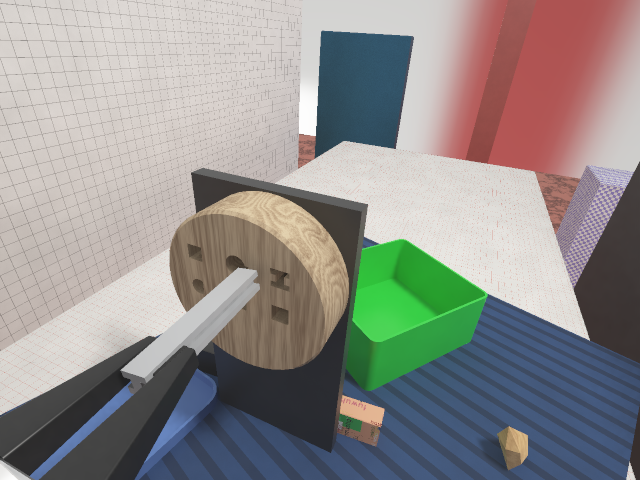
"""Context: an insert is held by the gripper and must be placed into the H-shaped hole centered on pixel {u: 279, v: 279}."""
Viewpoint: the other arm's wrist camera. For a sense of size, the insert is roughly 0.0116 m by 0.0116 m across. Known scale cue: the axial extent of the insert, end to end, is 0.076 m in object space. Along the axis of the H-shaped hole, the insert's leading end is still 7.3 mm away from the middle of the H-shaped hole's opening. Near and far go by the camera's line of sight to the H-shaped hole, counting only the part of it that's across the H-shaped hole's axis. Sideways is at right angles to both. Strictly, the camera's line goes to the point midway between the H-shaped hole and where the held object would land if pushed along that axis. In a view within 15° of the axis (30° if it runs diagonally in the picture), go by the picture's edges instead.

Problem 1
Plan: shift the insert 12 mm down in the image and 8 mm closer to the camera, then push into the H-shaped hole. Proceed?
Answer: No. Twist the insert 8.2° clockwise, as seen from its back end. Then make that move, and push it straight in.
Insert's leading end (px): (249, 278)
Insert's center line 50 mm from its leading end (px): (186, 338)
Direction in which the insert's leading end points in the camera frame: [0.37, -0.44, 0.82]
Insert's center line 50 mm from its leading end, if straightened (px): (182, 338)
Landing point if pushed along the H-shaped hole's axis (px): (256, 271)
